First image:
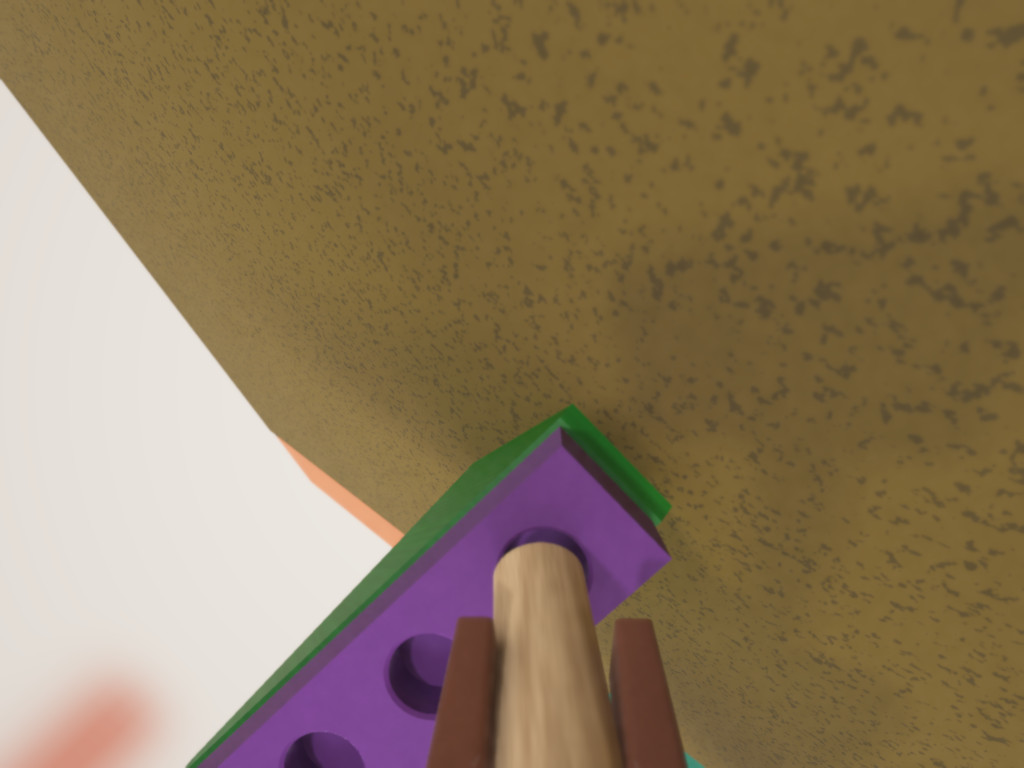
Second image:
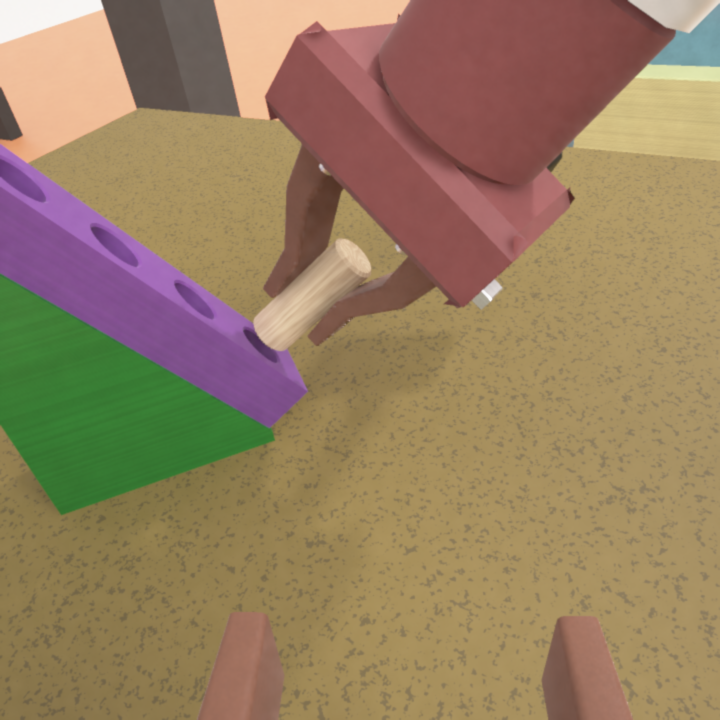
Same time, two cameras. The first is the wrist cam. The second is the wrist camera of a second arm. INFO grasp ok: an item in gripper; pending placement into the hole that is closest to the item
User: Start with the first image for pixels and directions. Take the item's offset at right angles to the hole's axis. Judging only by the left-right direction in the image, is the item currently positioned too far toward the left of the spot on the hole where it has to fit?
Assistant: Yes
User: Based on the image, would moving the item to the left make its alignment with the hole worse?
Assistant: Yes
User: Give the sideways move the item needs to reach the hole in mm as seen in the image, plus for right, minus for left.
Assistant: +1 mm
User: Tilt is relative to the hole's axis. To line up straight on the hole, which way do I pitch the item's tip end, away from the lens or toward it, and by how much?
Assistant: Away from the lens, 18°
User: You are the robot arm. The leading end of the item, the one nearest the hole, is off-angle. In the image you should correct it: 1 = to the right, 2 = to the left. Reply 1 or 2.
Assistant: 1
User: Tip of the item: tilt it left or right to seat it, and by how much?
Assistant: Right by 6°
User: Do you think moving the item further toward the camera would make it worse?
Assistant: Yes
